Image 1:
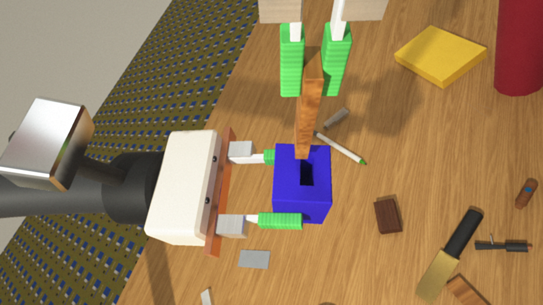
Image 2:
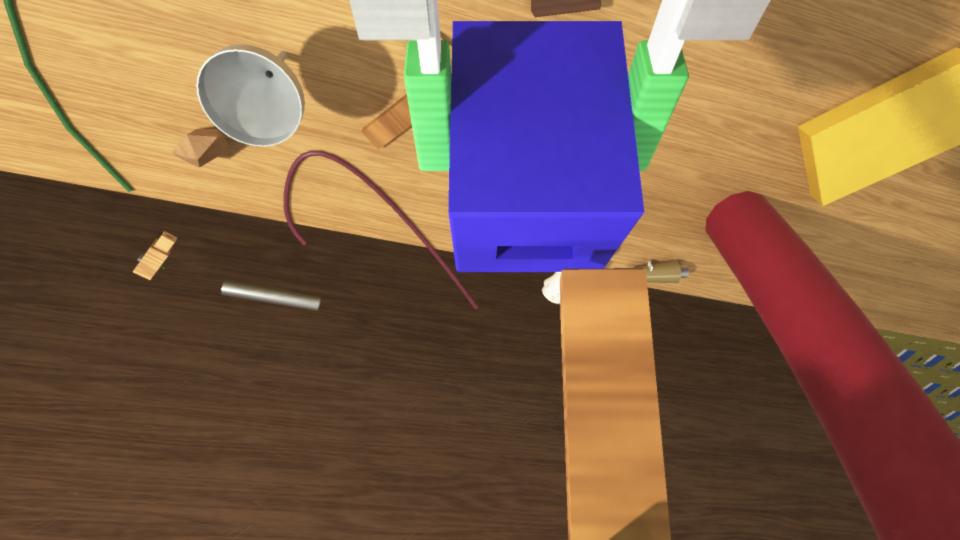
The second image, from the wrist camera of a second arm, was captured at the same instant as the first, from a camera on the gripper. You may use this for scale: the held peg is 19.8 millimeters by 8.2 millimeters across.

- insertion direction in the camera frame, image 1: [0.03, 0.47, 0.88]
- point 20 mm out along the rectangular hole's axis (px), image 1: [309, 157]
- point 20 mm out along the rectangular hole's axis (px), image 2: [539, 327]
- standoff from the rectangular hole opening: 7 mm

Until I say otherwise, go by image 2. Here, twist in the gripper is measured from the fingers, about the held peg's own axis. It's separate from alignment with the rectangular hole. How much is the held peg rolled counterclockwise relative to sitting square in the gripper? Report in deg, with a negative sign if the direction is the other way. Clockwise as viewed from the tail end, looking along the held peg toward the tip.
1
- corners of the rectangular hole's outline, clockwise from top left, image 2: [497, 246], [579, 246], [573, 259], [495, 259]
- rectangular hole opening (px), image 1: [307, 171]

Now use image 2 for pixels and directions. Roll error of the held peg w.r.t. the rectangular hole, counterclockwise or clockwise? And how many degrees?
4° counterclockwise
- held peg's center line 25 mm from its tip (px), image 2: [607, 375]

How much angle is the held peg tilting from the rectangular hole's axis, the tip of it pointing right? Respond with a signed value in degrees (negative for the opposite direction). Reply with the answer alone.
1
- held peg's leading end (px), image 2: [600, 273]
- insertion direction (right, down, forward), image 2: [0.00, -0.94, 0.33]
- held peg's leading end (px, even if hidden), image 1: [300, 146]
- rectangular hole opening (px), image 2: [536, 252]

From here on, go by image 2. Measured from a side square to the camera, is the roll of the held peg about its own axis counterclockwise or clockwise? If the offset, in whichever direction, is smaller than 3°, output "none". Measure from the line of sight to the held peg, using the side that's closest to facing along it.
clockwise
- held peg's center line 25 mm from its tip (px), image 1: [303, 126]

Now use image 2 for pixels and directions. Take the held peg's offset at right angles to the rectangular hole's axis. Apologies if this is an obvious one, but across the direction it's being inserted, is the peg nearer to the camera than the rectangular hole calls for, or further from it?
nearer

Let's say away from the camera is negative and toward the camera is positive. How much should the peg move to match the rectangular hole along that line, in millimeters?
-2 mm
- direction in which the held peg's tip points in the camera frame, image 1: [0.02, 0.45, 0.89]
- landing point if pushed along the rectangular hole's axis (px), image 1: [299, 151]
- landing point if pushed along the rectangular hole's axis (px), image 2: [598, 245]
